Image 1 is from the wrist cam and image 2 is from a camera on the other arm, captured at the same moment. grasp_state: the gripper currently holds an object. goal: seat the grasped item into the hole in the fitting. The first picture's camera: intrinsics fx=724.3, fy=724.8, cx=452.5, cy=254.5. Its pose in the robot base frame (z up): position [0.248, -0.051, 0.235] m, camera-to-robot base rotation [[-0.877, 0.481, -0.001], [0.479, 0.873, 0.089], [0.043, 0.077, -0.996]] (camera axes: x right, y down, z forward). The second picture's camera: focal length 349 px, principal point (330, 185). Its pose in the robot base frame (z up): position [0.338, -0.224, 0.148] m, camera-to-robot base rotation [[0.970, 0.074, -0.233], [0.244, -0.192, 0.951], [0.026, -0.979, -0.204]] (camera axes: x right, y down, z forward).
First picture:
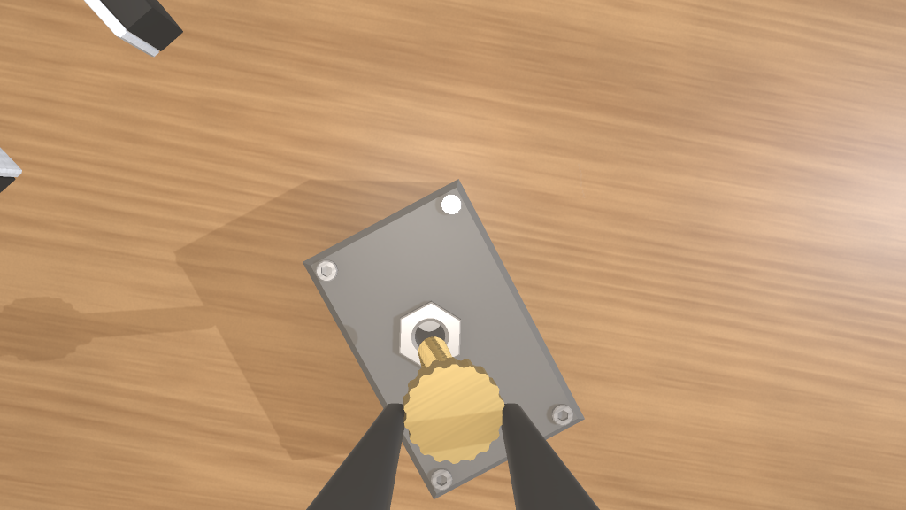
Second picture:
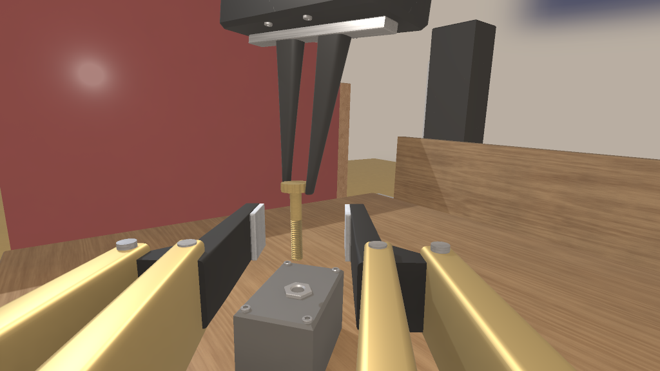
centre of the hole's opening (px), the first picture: (430, 336)
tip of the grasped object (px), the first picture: (433, 351)
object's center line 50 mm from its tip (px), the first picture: (453, 410)
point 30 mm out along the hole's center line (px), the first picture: (431, 359)
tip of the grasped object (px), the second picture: (297, 258)
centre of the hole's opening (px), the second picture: (297, 288)
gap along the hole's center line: 22.0 mm
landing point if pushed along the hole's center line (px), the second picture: (296, 288)
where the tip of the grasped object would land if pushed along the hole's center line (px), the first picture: (431, 335)

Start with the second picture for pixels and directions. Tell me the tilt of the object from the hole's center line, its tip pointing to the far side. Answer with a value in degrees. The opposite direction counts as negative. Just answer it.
-3

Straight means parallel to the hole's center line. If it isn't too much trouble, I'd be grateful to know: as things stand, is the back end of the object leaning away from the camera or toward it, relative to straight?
Away
